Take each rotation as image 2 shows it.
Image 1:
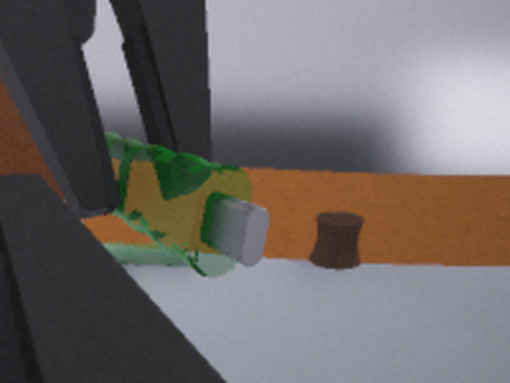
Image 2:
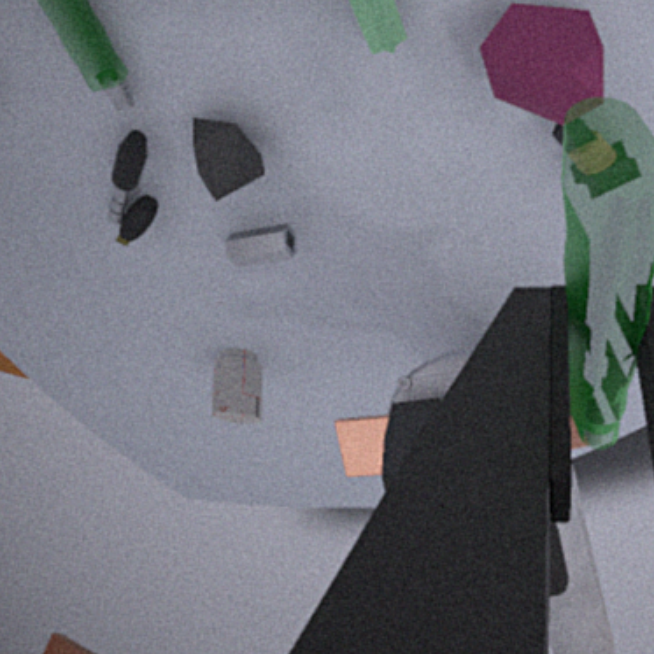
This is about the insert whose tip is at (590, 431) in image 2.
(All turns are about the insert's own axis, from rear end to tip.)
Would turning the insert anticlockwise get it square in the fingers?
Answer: no
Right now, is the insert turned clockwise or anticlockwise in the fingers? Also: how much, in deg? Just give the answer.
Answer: anticlockwise, 19.4°
